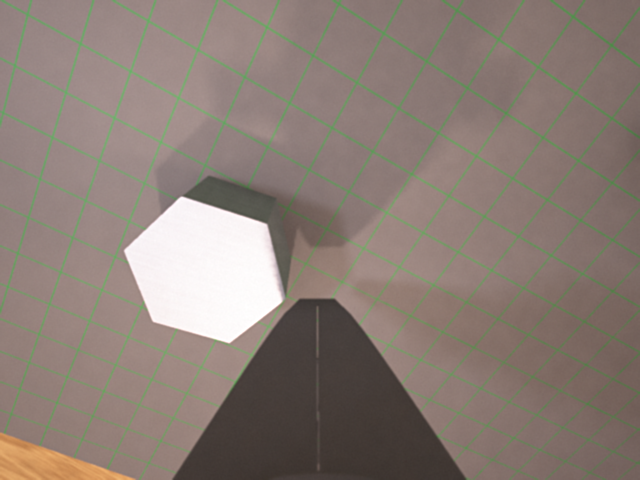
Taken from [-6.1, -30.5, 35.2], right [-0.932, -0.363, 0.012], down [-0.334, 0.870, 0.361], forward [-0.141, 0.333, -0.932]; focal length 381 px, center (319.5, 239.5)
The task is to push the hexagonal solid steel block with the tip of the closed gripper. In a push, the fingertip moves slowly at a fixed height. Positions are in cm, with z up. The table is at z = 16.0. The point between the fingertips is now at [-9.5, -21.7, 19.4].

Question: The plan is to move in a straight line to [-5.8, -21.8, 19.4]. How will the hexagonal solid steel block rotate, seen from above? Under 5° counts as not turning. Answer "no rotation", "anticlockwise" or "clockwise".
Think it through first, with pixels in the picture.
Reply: The push goes from [317, 304] to [241, 278].
In the picture, it goes mostly left.
The center of mass is at [218, 255]. Projected to the push's height, it's at [211, 267].
The push's line passes through the center of mass.
Pushing left, through the center of mass, slides it with almost no turn.
Answer: no rotation
